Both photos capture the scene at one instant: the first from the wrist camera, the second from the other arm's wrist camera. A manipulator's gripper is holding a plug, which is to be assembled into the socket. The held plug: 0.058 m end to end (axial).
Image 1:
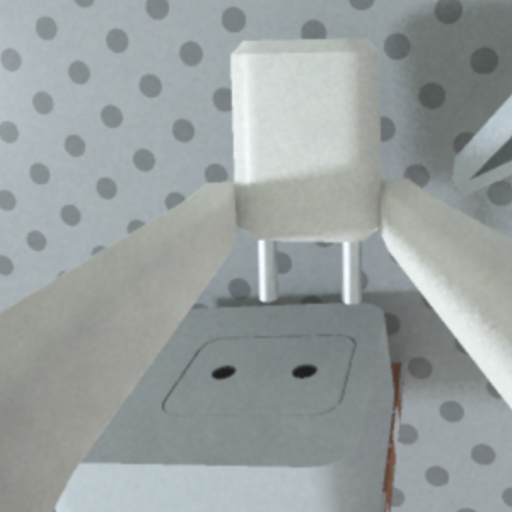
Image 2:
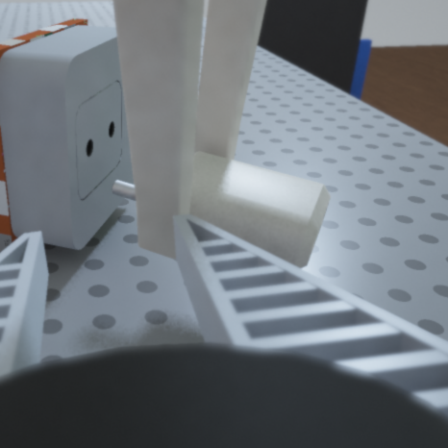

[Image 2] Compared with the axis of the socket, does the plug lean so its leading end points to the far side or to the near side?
far side

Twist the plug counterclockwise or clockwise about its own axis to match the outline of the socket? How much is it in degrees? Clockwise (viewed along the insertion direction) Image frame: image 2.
clockwise, 4 deg

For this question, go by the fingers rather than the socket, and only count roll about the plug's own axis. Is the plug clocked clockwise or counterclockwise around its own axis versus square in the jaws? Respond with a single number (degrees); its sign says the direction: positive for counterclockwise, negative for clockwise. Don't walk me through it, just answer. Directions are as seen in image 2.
-8

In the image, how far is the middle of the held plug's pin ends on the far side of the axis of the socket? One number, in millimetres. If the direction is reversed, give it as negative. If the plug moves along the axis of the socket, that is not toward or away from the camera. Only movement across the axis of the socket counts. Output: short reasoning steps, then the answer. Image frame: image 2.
Image 2: leading end at (128, 173), socket at (101, 138)
Image 1: leading end at (310, 301), socket at (263, 371)
Let g be the gap along the axis, d the offset away from image 2's camera, and s the offset downward in image 2
s ≈ 9.9 mm
In image 2 it looks 9.6 mm out along the axis: 0.93 g + 0.36 d - 0.01 s = 9.6
In image 1 it looks 12.9 mm across the axis (right is positive): -0.72 d + 0.69 s = 12.9
Solving: g = 13.7 mm, d = -8.4 mm
Final answer: -8.4

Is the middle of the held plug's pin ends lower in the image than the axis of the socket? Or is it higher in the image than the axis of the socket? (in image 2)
lower

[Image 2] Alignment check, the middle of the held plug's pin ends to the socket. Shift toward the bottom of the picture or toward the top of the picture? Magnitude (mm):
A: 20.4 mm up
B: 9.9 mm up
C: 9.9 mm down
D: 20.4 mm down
B

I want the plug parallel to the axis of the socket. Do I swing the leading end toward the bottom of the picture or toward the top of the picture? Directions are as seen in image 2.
down

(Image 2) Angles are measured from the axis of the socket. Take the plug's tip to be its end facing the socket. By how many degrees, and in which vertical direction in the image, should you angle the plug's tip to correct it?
8° down
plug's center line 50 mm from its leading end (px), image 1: (305, 78)
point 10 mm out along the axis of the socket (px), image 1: (256, 330)
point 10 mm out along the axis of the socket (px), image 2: (129, 141)
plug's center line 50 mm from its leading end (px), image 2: (289, 220)
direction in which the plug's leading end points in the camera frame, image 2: [-0.89, -0.29, 0.35]
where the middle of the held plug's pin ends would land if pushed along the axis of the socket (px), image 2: (87, 167)
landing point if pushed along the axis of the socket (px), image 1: (318, 356)

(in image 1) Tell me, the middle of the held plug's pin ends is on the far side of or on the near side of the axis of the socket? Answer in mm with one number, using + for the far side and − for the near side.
1.9
